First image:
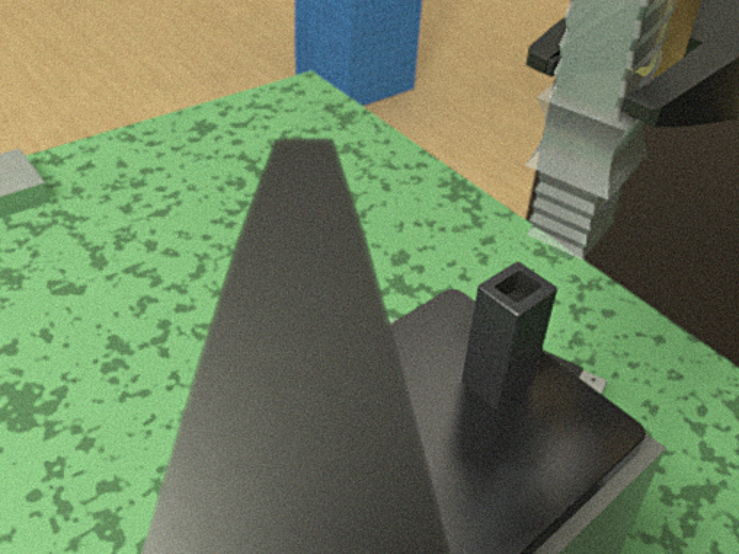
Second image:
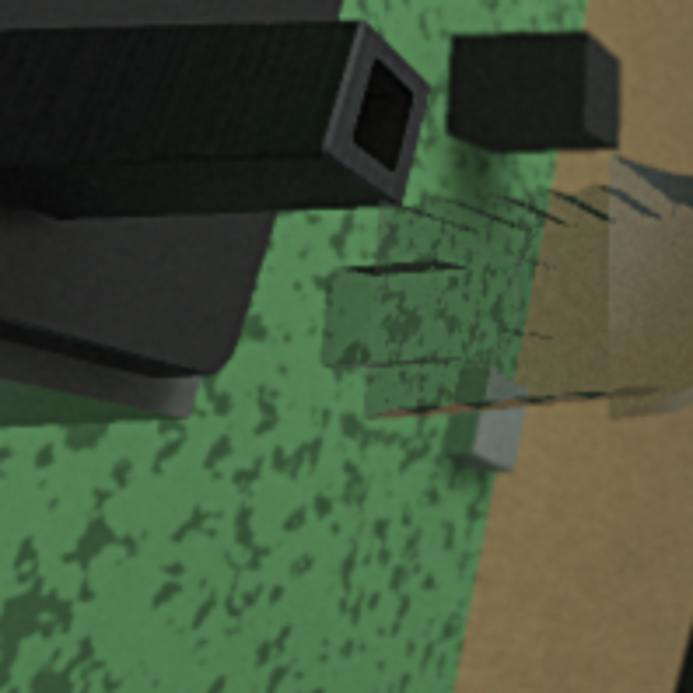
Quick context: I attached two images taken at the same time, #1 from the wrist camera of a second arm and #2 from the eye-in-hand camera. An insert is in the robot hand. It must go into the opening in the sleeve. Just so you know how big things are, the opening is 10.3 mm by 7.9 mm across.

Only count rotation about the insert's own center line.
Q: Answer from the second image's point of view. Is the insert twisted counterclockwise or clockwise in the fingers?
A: Counterclockwise
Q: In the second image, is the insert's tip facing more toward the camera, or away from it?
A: Away
